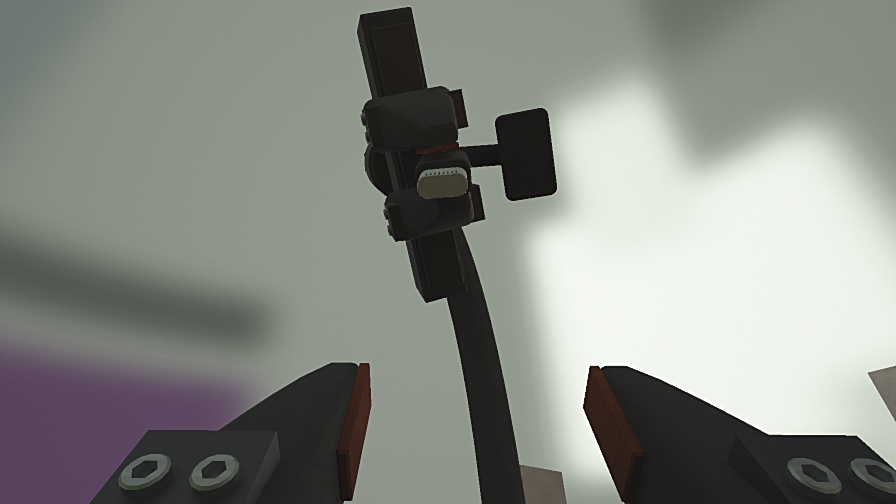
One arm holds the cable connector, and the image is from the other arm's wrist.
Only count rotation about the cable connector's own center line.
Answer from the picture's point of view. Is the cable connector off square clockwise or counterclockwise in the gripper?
Clockwise
